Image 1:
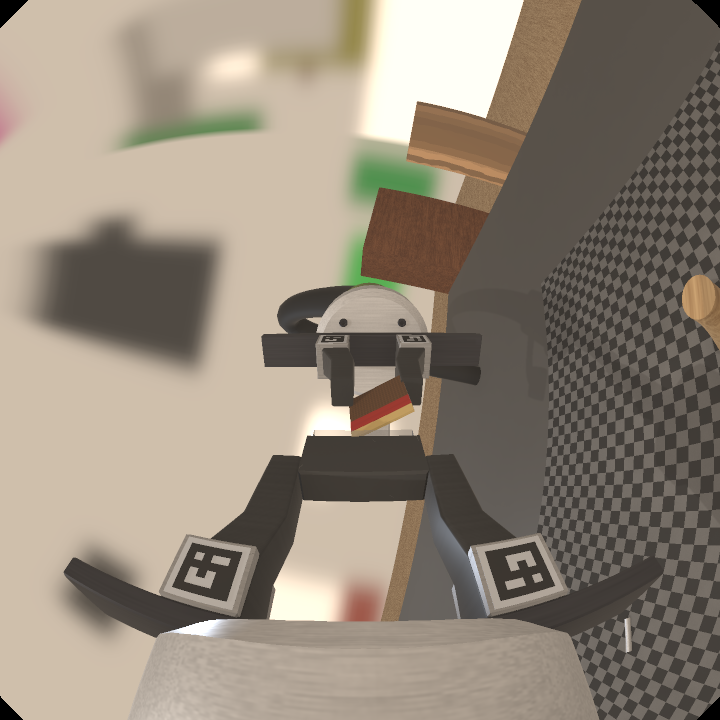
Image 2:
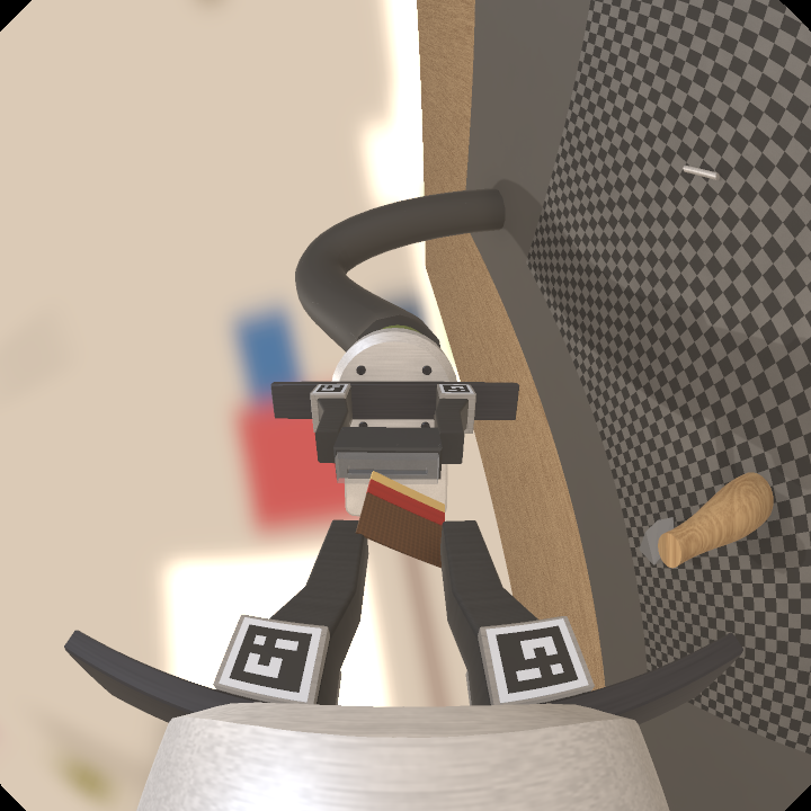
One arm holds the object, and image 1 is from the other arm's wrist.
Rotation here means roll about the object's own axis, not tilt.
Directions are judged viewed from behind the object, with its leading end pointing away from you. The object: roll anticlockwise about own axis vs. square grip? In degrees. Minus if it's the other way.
-28.2
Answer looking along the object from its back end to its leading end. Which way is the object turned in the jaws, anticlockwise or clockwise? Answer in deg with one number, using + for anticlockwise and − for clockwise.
-28.2
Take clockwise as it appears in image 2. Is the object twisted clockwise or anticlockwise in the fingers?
clockwise
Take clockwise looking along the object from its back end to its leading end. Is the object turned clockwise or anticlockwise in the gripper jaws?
clockwise
